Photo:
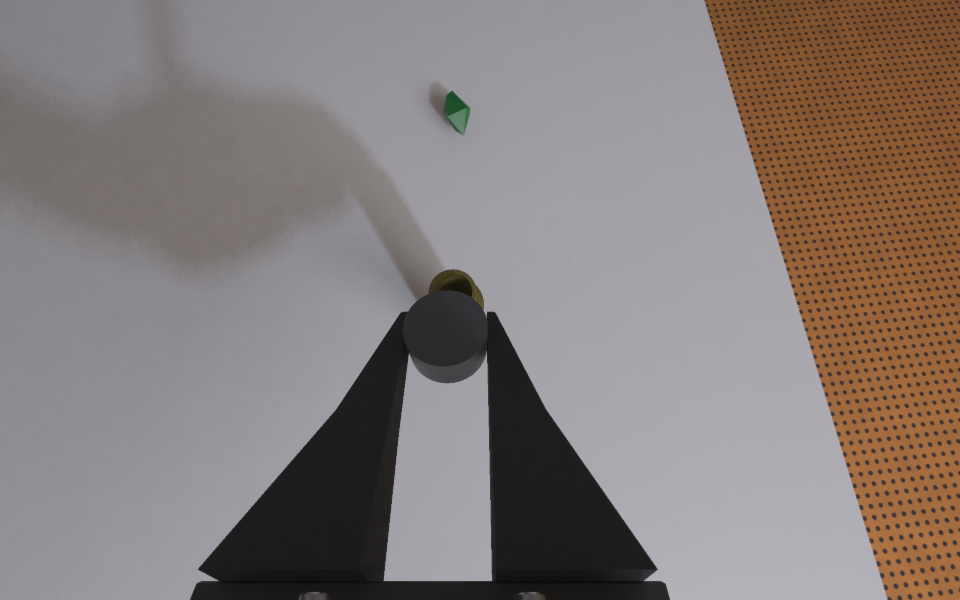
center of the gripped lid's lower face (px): (448, 346)
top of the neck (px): (452, 291)
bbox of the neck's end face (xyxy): [428, 268, 476, 315]
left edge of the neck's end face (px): (428, 291)
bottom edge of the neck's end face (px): (452, 315)
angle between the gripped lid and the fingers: 75°
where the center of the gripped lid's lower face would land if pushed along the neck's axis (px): (451, 353)

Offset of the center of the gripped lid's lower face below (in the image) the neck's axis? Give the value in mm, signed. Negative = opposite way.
23

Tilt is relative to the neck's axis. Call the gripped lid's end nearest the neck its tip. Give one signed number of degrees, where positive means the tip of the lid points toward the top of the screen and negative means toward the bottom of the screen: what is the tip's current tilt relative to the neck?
-15
